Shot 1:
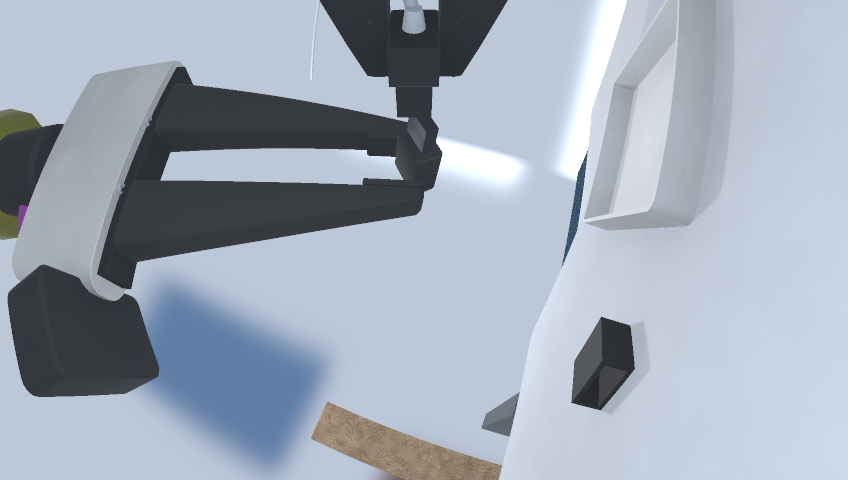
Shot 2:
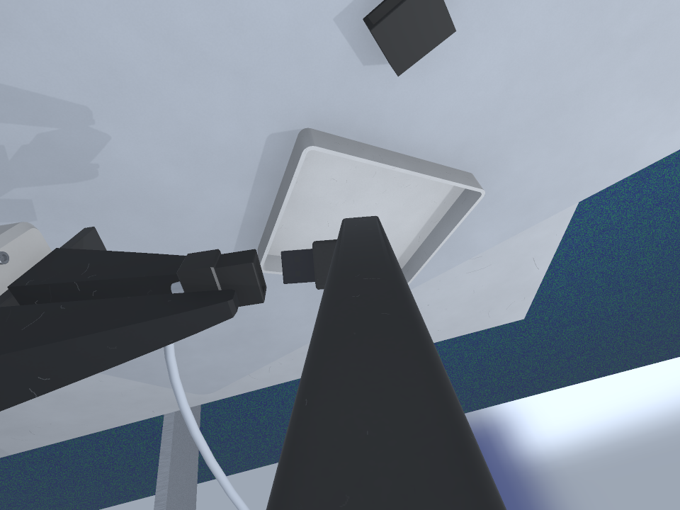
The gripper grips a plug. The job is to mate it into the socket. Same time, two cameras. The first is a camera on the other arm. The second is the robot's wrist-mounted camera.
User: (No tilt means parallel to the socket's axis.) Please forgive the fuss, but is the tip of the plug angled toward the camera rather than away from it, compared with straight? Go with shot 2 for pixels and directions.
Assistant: No
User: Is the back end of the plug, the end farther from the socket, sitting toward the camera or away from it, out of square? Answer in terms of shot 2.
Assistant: Toward the camera
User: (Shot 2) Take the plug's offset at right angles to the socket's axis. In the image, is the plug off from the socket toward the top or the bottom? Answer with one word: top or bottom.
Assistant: top
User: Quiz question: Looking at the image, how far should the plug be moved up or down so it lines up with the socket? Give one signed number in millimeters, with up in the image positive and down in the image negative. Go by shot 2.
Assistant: -2 mm
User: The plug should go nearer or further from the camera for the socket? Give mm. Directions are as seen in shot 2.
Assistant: Nearer, 2 mm.
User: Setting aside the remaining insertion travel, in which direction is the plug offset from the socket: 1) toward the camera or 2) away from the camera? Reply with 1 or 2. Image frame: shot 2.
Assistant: 2
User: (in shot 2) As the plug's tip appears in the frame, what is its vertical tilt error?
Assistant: Tip tilted up
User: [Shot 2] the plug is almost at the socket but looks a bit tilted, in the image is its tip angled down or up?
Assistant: its tip is angled up.
